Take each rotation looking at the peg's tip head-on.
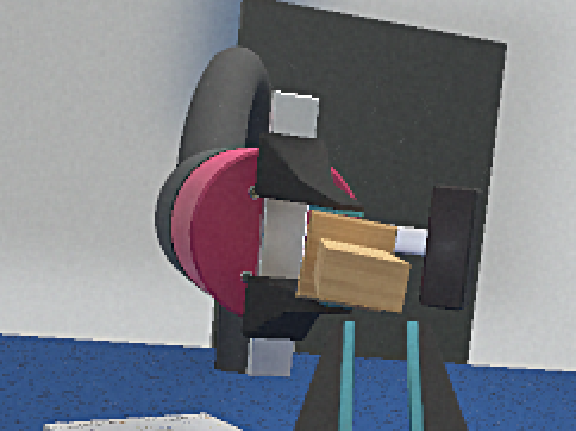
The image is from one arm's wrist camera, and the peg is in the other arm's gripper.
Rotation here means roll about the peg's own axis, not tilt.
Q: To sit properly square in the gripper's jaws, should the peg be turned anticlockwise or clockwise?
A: anticlockwise

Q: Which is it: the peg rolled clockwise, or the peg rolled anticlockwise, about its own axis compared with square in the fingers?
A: clockwise
